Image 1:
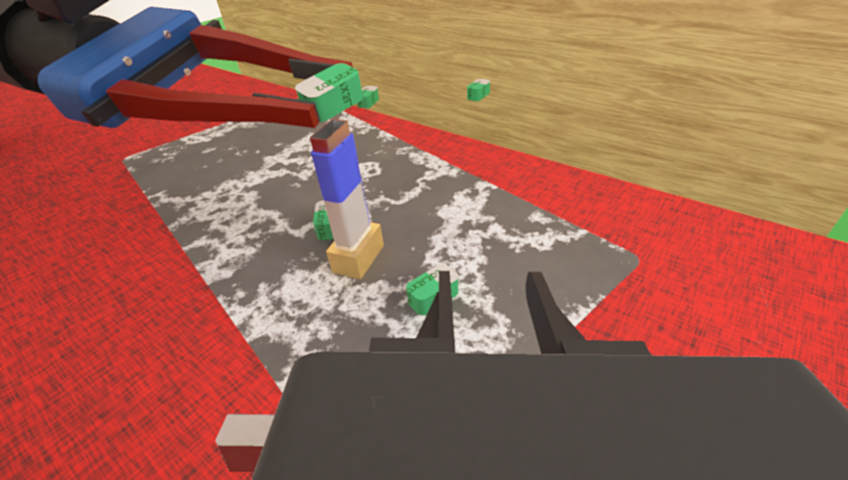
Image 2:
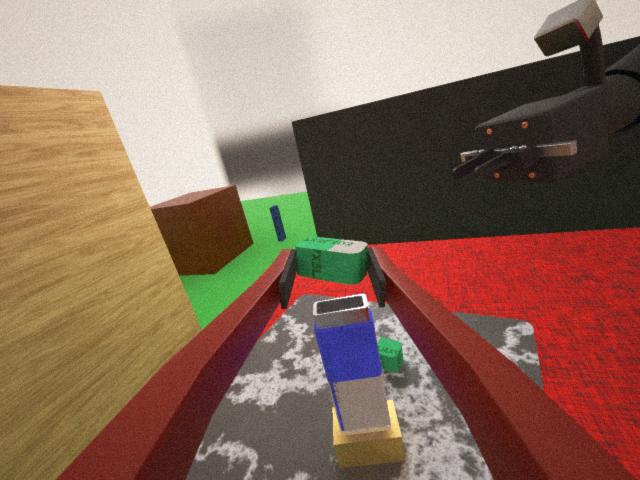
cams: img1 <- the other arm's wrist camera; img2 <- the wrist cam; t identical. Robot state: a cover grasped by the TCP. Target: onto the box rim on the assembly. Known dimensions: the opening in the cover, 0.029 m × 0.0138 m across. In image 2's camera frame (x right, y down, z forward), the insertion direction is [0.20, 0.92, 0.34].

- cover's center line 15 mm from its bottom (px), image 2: x=331, y=245
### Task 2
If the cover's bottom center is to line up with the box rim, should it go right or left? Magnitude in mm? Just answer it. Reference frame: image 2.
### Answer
right, 0.7 mm
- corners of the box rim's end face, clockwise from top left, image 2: x=313, y=302, x=365, y=293, x=368, y=306, x=312, y=315
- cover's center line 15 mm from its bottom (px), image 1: x=327, y=80
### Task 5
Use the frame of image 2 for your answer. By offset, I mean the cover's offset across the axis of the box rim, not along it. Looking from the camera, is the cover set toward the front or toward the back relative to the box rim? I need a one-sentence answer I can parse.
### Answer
It is set toward the back.
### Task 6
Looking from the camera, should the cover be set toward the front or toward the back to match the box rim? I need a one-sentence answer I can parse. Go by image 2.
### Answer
It should be set toward the front.
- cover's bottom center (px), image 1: x=333, y=105
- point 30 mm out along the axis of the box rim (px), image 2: x=328, y=250
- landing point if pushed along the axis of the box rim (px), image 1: x=339, y=129
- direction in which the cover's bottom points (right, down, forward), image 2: [0.04, 0.96, 0.29]
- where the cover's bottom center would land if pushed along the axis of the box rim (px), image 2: x=337, y=298
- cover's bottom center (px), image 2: x=331, y=273
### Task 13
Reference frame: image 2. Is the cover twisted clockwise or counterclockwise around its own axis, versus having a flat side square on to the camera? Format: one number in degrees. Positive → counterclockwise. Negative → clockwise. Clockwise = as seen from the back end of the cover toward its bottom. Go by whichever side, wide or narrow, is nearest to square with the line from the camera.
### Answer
-24
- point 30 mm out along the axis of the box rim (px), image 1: x=317, y=78
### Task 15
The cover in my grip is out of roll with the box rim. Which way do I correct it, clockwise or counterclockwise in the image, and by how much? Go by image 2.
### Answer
Counterclockwise, by 24°.
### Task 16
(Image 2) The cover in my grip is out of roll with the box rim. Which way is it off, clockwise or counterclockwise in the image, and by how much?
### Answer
Clockwise, by 24°.
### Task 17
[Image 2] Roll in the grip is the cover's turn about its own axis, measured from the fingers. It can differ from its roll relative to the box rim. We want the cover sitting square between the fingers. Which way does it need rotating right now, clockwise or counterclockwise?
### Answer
It needs rotating counterclockwise, by 24°.
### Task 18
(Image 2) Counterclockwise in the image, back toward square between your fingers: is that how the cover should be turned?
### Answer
Yes
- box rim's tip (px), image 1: x=329, y=129
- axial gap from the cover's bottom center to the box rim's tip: 14.8 mm
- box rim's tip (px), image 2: x=339, y=304
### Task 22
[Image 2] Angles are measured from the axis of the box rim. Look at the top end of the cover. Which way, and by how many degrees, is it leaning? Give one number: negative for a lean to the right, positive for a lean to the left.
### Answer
-10°
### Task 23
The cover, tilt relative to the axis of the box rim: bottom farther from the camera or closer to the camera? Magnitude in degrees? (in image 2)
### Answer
closer, 3 degrees
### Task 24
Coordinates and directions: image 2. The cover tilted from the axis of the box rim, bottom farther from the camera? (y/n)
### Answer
no
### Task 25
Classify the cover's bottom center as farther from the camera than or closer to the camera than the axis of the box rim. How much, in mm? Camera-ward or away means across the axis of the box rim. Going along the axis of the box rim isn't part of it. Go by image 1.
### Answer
closer, 2.6 mm
